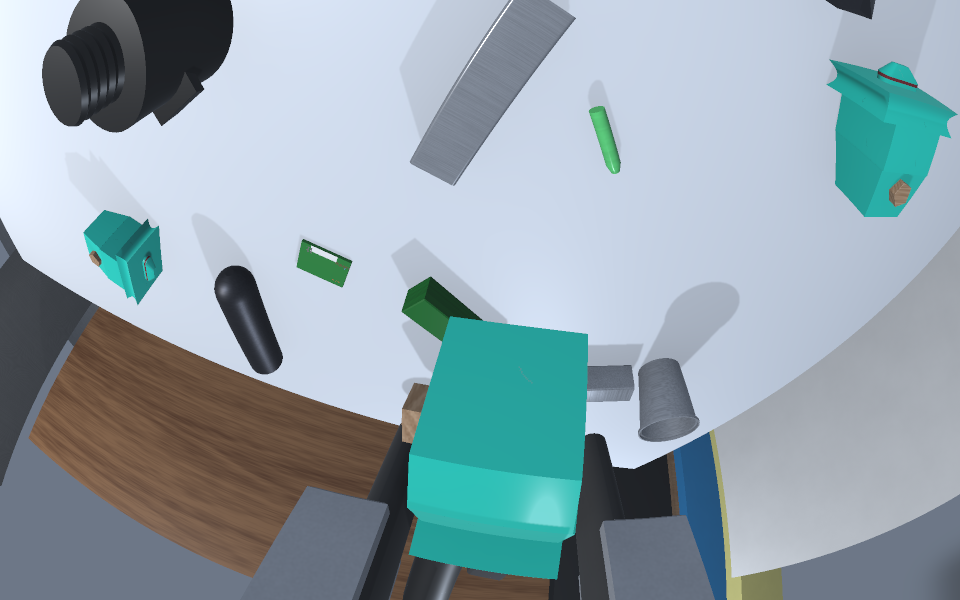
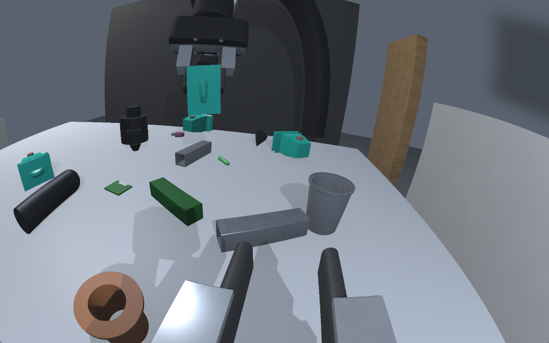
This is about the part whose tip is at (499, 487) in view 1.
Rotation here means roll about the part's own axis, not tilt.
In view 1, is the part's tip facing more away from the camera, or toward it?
away
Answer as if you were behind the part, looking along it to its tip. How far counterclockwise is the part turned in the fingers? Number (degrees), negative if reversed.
-5
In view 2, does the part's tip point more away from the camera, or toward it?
toward
